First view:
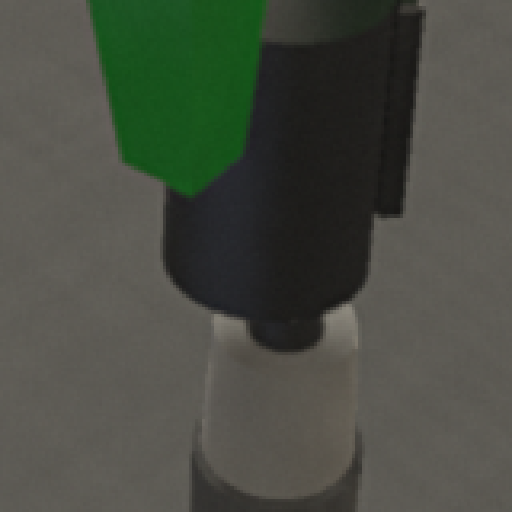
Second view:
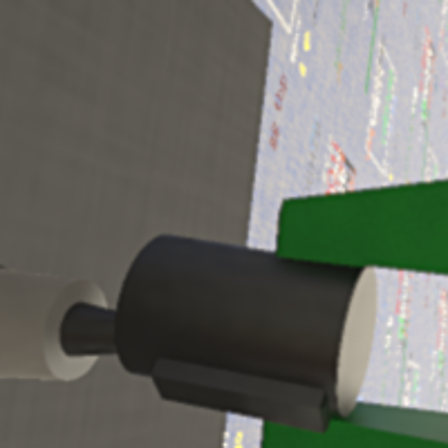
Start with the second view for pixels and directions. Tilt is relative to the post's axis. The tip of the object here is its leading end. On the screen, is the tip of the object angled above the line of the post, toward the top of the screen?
Yes
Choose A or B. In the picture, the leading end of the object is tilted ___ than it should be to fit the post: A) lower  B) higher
B
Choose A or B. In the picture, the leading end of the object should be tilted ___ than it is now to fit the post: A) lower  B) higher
A
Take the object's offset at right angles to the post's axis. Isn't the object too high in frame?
Yes
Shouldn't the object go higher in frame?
No
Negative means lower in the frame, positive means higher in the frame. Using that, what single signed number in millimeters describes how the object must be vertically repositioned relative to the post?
-4.5 mm
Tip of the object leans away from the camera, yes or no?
No
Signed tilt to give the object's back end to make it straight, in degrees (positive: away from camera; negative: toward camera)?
-4.2°
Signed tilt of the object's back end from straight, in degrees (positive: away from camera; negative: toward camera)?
+4.2°
